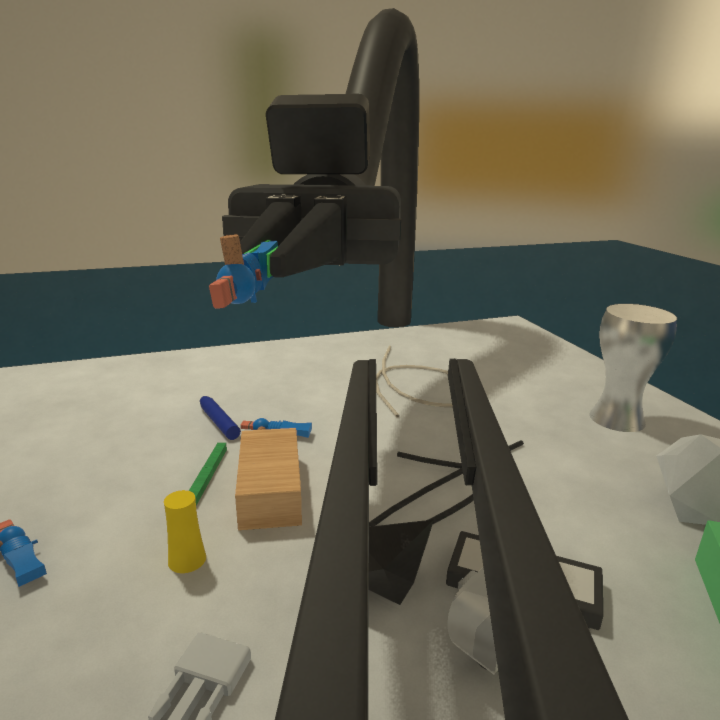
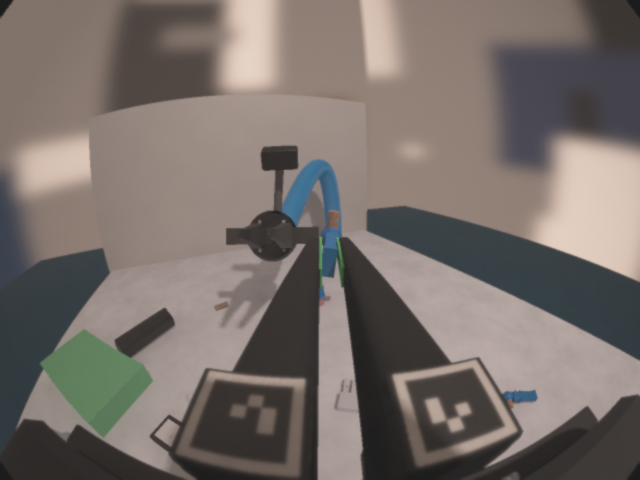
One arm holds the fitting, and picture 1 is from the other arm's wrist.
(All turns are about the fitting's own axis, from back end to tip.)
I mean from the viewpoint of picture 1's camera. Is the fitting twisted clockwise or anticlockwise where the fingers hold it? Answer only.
Anticlockwise
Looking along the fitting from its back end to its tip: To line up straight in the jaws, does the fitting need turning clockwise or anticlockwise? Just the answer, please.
Anticlockwise
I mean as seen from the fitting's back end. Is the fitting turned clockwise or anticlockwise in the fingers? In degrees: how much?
Clockwise, 7 degrees
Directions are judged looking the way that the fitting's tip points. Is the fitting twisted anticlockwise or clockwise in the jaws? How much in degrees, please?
Clockwise, 7 degrees
